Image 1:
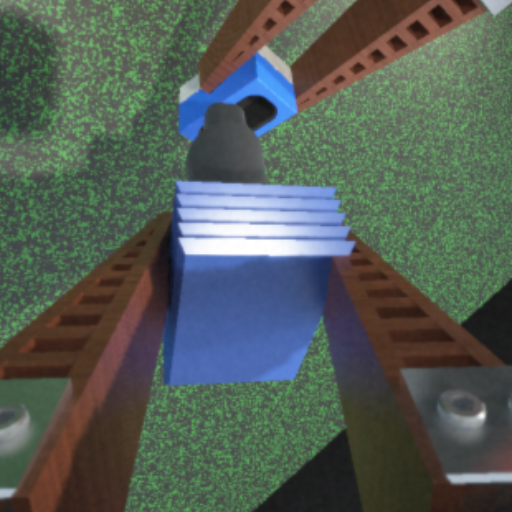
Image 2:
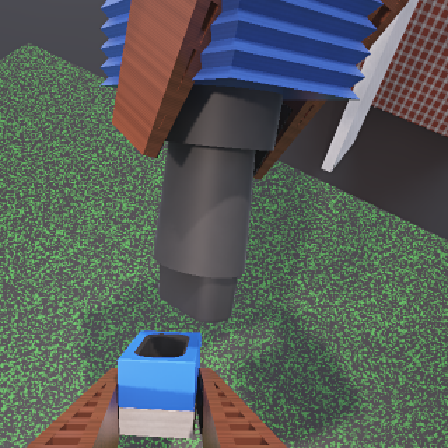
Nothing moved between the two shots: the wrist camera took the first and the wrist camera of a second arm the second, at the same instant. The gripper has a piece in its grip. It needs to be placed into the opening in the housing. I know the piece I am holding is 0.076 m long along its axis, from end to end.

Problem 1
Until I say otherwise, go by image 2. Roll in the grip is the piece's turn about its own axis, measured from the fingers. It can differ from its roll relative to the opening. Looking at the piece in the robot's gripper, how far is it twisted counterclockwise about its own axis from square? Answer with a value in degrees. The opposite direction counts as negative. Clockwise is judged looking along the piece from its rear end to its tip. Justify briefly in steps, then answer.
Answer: Across its tip, its midline runs from x=176, y=308 to x=208, y=304
Square in the fingers, that would run from x=179, y=309 to x=206, y=303
So it's rolled about 11° clockwise
=> -11
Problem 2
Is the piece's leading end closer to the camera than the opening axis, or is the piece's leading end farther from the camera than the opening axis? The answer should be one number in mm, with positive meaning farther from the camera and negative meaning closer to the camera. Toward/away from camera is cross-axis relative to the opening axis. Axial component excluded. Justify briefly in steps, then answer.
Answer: Image 2: tip at x=192, y=306, opening at x=163, y=344
Image 1: tip at x=220, y=136, opening at x=237, y=123
Let g be the gap along the axis, d the offset away from image 2's camera, and s the offset to the right in image 2
s ≈ 9.1 mm
In image 2 it looks 11.9 mm out along the axis: 0.97 g + 0.25 d - 0.01 s = 11.9
In image 1 it looks -6.0 mm across the axis (right is positive): -0.71 d - 0.7 s = -6.0
Solving: g = 12.5 mm, d = -0.5 mm
=> -0.5
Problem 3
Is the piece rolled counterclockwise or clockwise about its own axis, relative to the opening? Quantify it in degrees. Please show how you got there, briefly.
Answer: Across its tip, its midline runs from x=176, y=308 to x=208, y=304
Matched to the opening, that would run from x=173, y=304 to x=212, y=308
So it's rolled about 39° counterclockwise
=> Counterclockwise, 39 degrees
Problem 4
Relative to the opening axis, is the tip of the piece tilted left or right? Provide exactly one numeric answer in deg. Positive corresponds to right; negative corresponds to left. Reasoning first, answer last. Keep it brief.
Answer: Tip at x=192, y=306
50 mm back along its center line: x=213, y=123
If it were straight, that would be at x=197, y=126
The difference has a component of 14.1 px right
At about 3.73 px/mm, that's 14.1 / 3.73 = 3.8 mm
Its rear end leans asin(3.8 / 50) = 4° that way, so its tip points left
=> -4
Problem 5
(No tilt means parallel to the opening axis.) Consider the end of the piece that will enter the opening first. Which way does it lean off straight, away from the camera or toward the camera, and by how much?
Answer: Away from the camera, 10°
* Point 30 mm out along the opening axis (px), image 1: x=241, y=189
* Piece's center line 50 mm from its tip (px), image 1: x=236, y=247
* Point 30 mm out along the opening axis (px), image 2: x=164, y=248
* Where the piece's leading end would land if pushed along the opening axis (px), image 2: x=192, y=345
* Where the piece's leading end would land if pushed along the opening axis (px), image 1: x=219, y=110
